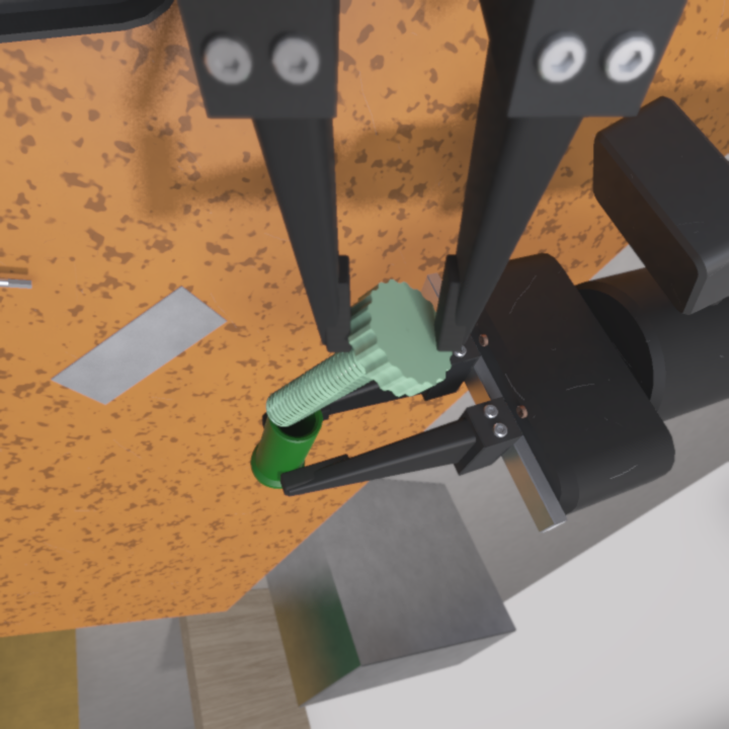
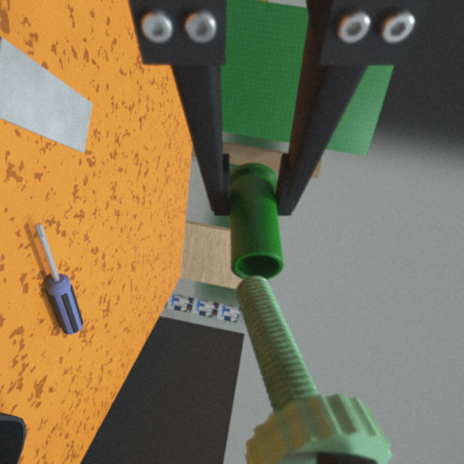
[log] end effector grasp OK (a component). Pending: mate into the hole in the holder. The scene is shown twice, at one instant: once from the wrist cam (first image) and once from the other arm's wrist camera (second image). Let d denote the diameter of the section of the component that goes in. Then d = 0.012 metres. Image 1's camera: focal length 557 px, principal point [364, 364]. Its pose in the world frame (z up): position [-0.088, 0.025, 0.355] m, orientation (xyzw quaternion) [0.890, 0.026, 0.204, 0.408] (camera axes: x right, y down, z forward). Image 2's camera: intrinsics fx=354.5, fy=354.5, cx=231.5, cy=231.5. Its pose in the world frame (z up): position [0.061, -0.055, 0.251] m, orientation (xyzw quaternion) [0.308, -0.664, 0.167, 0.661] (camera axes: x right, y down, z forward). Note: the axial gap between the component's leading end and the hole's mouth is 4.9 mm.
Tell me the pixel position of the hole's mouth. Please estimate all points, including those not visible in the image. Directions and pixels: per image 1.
[296, 416]

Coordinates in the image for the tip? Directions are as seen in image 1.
[280, 409]

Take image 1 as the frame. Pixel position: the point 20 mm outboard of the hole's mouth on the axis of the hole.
[308, 388]

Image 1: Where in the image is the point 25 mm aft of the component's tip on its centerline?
[327, 381]

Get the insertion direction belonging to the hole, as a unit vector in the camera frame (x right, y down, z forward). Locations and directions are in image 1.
[-0.28, 0.50, 0.82]

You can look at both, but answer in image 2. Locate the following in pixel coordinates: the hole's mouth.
[257, 267]

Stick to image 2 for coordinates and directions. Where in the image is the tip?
[252, 288]

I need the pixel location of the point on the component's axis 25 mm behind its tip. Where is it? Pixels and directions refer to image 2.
[273, 343]

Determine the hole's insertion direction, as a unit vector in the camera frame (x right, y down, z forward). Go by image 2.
[-0.01, -0.78, 0.63]

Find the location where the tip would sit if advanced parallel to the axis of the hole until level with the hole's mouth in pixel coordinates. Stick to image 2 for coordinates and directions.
[251, 276]

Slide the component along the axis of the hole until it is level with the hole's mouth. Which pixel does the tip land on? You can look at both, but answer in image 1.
[278, 415]

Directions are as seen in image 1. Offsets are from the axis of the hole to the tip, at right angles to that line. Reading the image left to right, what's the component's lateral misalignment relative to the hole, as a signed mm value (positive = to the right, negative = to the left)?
-5.6 mm

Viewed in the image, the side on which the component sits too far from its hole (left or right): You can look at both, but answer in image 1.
Left

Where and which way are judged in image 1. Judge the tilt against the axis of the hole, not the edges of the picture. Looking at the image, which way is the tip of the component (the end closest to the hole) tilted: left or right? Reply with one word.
left

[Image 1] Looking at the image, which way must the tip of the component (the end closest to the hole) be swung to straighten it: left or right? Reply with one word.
right

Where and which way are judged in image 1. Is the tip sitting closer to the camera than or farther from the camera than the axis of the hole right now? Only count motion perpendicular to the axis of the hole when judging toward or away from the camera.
Closer
